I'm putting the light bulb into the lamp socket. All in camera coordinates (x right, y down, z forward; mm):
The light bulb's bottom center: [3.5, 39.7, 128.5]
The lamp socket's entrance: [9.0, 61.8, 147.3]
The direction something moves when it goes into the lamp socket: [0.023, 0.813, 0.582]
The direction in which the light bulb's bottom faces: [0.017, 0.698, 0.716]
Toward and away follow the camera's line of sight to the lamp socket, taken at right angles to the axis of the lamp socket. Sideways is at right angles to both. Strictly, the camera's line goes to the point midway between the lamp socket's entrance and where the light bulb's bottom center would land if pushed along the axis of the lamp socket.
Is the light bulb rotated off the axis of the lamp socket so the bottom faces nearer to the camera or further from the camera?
further
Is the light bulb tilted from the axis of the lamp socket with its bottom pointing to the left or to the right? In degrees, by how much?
left, 1°
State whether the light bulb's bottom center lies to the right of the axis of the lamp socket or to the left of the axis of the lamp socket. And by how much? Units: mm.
left, 4.7 mm
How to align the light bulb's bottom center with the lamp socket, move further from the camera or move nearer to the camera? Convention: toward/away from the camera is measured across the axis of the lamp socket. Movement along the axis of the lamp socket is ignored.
further
